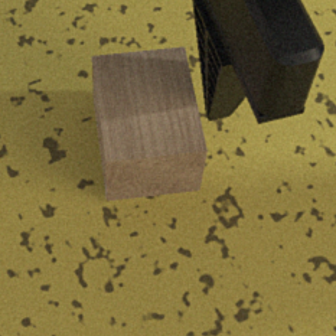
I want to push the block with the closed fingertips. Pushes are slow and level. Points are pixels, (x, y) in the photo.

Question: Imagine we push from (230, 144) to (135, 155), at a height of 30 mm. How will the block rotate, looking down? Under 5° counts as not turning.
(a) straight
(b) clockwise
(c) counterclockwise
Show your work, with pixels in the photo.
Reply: In the photo, it goes mostly left.
The center of mass is at (145, 123). Projected to the push's height, it's at (146, 117).
The push's line passes below the center of mass.
Pushing left, below the center of mass, turns it clockwise.
Answer: b
